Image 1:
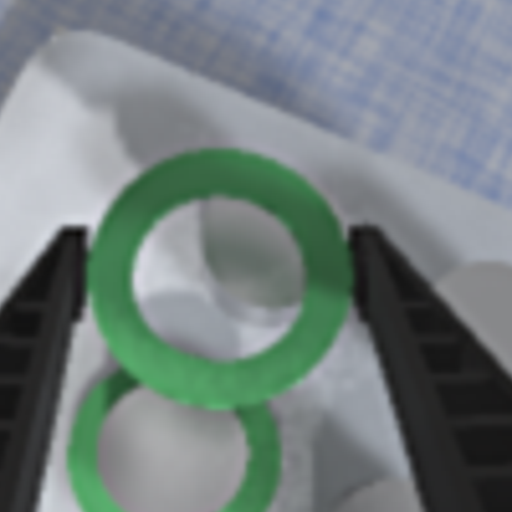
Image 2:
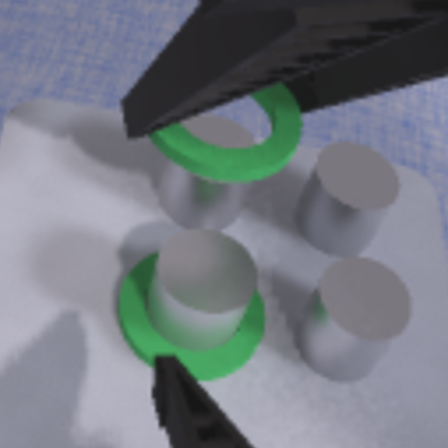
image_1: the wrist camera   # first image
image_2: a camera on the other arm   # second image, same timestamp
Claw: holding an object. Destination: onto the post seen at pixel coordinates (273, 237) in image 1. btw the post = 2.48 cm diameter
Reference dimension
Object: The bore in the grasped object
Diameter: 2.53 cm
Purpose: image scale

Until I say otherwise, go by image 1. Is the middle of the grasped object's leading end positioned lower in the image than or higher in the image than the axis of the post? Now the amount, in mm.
12.1 mm lower
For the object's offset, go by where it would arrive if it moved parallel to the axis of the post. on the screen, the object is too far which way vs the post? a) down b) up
a
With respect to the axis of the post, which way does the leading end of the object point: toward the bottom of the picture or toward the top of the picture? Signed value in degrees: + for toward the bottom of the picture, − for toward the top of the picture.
0
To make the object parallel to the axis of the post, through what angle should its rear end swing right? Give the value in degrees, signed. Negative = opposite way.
0
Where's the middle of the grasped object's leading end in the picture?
(219, 280)
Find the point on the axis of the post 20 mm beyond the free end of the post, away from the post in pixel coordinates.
(280, 208)
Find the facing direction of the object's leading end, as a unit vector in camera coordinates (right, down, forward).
[0.00, 0.38, 0.92]
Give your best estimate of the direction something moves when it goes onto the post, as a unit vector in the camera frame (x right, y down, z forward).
[0.01, 0.39, 0.92]
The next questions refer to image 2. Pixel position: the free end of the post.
(215, 147)
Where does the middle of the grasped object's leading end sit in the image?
(220, 120)
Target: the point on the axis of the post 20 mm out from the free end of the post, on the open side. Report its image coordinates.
(232, 94)
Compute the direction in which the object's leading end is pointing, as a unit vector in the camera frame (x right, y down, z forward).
[-0.08, 0.62, 0.78]
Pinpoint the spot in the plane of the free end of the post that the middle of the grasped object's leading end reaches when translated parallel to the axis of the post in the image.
(199, 187)
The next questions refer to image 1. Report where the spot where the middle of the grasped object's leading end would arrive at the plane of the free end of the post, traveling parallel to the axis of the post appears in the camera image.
(217, 307)
